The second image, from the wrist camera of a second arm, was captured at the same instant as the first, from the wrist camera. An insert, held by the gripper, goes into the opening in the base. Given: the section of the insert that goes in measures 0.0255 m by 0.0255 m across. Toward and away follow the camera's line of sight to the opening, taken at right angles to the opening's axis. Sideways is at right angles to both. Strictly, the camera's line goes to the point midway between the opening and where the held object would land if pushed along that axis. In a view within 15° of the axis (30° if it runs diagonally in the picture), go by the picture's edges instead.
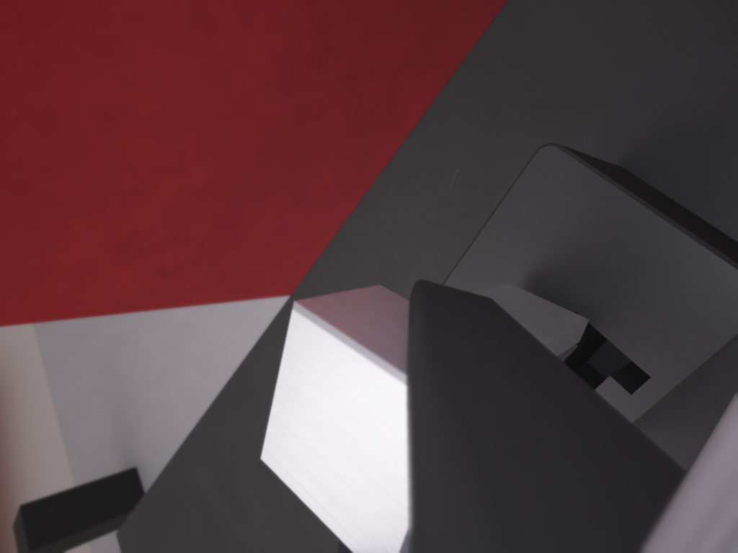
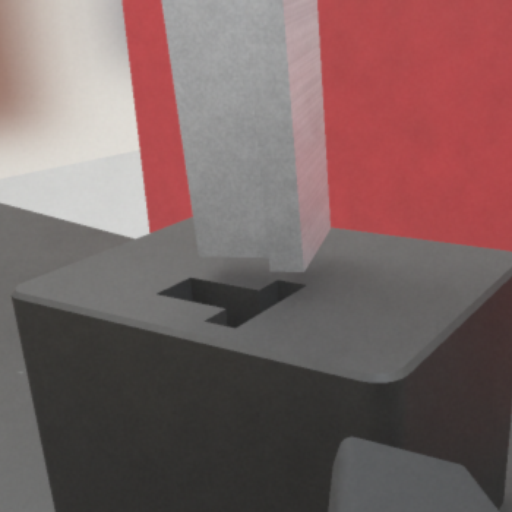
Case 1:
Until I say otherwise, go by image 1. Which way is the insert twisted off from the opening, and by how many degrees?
Counterclockwise, 17°
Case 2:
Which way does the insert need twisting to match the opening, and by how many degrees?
Clockwise, 17°
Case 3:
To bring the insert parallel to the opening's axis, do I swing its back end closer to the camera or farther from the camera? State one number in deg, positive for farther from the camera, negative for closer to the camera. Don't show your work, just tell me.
1
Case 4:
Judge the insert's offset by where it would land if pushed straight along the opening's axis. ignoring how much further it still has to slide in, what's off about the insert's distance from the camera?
it's too far
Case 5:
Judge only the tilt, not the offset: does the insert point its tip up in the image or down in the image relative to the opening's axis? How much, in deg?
up, 4°
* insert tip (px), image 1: [531, 337]
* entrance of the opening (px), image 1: [581, 372]
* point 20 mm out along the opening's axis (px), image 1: [554, 388]
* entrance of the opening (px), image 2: [221, 295]
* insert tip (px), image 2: [261, 248]
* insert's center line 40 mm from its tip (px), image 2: [241, 55]
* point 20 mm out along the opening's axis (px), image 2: [213, 199]
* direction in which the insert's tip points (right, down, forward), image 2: [0.08, 0.88, 0.47]
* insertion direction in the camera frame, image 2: [0.04, 0.91, 0.42]
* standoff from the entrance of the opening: 5.4 mm
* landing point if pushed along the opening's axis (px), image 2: [263, 271]
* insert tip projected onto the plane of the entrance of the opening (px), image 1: [539, 335]
